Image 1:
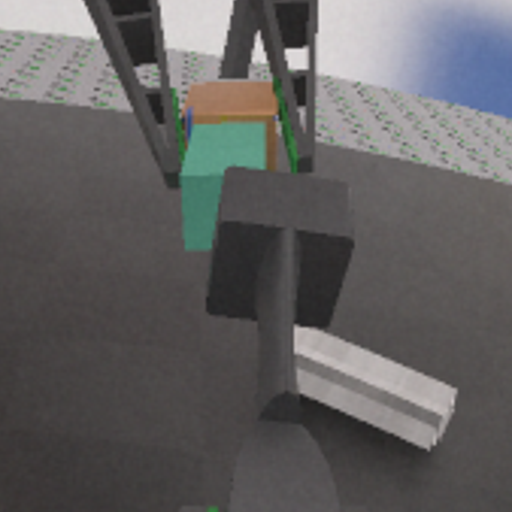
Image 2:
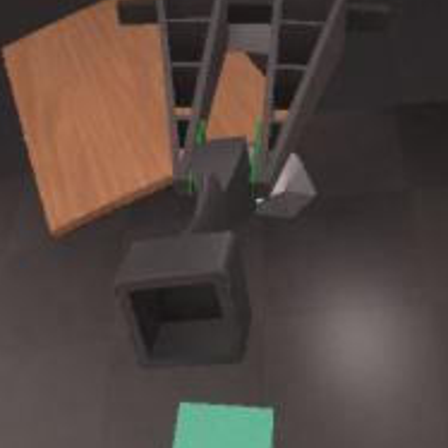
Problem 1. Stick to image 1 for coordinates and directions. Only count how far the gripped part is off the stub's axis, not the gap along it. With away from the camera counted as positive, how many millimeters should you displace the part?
6.7 mm

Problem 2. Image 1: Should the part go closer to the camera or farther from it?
Farther

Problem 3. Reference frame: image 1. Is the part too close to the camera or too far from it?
Too close

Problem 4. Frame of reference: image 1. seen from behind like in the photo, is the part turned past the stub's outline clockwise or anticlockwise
clockwise

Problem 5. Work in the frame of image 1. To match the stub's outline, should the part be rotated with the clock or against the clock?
against

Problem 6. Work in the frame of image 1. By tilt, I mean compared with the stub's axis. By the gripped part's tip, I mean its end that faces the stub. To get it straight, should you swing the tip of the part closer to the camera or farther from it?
farther

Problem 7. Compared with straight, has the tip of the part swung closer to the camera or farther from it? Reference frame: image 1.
closer

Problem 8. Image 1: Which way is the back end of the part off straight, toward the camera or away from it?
Away from the camera, by 16.2°.

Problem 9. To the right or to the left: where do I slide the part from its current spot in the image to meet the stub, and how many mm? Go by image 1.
To the left, 9.8 mm

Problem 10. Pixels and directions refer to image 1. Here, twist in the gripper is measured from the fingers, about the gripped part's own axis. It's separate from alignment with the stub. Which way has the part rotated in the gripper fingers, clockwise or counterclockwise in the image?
Clockwise

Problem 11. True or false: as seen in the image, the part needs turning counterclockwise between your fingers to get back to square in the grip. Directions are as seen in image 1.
True

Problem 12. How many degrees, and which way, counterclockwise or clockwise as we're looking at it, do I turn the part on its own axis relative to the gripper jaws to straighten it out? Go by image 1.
9.8 degrees counterclockwise
